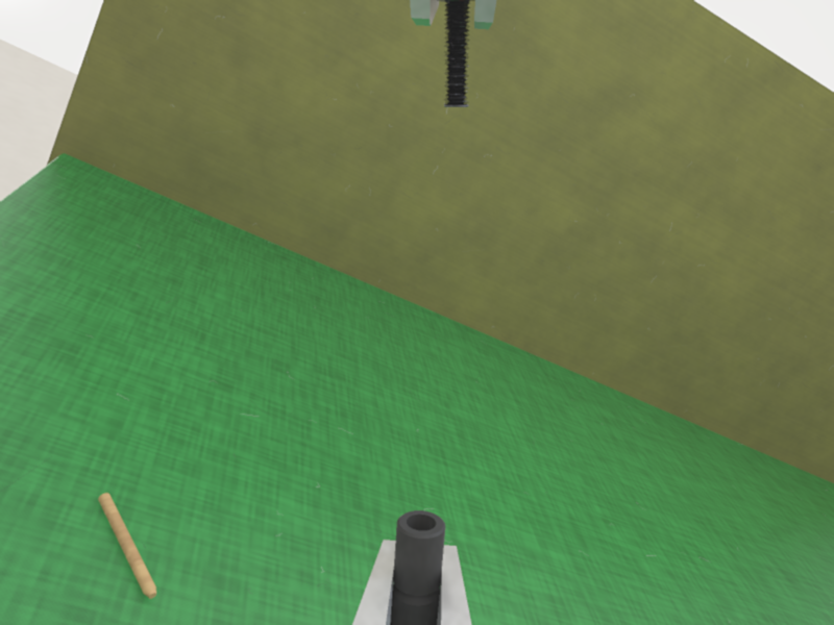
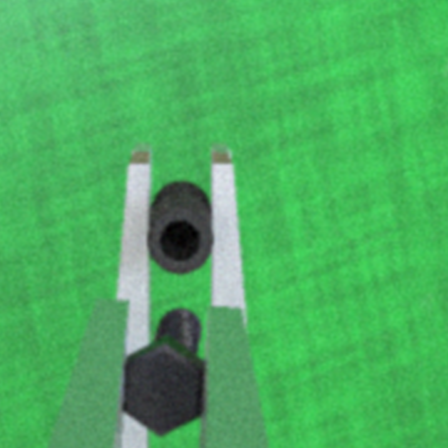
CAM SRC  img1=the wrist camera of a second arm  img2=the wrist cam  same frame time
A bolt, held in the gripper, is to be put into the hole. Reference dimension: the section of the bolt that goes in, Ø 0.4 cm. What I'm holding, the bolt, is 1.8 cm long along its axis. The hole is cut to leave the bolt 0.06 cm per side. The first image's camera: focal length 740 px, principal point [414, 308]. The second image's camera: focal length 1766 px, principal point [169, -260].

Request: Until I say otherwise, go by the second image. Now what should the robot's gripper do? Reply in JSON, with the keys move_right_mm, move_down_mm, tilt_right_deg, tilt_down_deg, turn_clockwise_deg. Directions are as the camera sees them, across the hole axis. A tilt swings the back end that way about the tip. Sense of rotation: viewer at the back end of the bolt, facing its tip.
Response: {"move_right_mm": -0.5, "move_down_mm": 5.1, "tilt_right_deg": 4, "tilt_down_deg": -2, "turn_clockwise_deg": 0}
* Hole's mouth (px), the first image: [421, 522]
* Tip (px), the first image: [456, 106]
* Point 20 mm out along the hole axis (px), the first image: [429, 417]
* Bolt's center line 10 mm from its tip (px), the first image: [457, 38]
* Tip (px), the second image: [180, 329]
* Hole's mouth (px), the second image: [180, 240]
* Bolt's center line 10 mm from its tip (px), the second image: [170, 361]
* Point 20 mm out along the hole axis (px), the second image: [178, 272]
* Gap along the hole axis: 70.1 mm
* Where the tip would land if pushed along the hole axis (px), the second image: [184, 200]
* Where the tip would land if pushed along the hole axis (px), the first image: [425, 507]
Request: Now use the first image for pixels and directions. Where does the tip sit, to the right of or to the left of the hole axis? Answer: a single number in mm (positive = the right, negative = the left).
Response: +0.5
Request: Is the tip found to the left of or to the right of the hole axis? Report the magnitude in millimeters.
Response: 0.5 mm right
